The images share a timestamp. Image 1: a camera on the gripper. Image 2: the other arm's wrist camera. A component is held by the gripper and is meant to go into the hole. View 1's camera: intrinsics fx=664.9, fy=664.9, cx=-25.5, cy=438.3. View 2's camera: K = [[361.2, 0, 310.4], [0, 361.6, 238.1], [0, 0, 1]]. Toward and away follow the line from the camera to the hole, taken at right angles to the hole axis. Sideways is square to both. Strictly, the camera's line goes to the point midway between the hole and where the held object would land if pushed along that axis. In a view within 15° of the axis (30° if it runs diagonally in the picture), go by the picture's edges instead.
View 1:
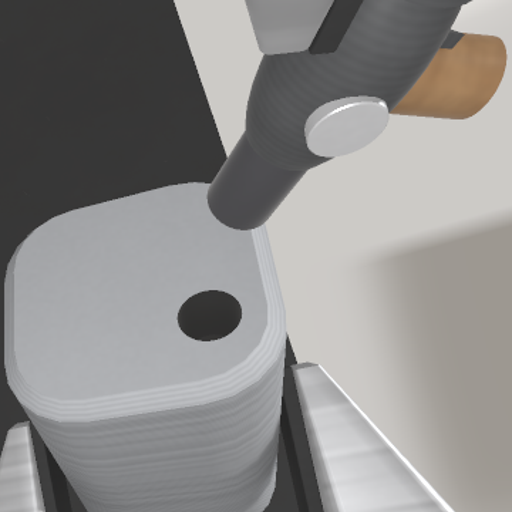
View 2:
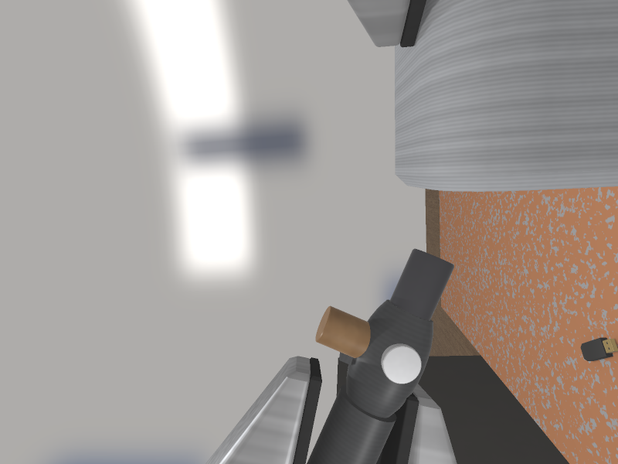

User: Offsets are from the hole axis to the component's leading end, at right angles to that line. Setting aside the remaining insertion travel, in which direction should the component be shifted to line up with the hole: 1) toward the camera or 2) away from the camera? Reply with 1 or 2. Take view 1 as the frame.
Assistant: 1
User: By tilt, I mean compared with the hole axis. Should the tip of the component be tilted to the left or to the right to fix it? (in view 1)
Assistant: The tip should be tilted to the right.
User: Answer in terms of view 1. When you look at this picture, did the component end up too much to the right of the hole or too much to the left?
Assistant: right
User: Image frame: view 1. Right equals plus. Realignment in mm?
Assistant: -2.9 mm
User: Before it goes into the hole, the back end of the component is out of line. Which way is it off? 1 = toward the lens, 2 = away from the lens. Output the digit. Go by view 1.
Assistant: 1
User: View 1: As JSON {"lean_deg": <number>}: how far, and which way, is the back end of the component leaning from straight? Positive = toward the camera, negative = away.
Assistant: {"lean_deg": 6}
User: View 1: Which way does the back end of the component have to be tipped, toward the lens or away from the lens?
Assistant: Away from the lens
